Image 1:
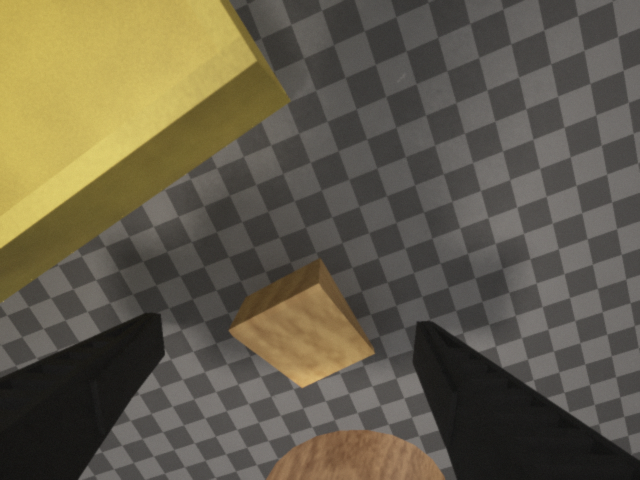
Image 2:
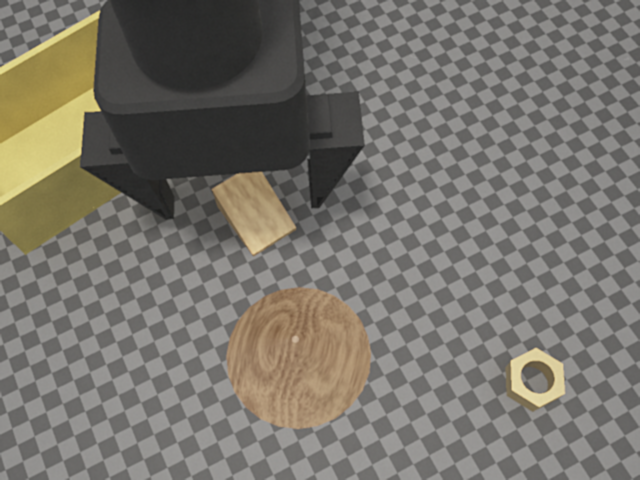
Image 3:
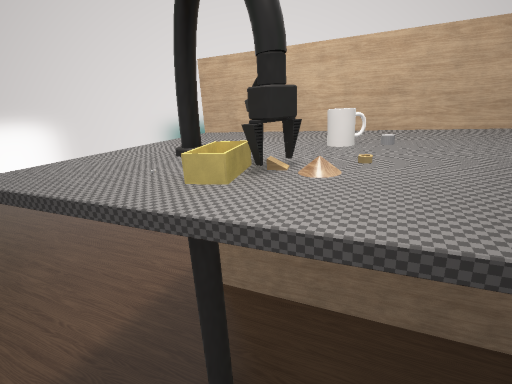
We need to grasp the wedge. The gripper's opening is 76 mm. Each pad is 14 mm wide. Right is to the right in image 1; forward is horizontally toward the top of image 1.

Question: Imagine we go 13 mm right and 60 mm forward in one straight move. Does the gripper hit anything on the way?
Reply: Yes
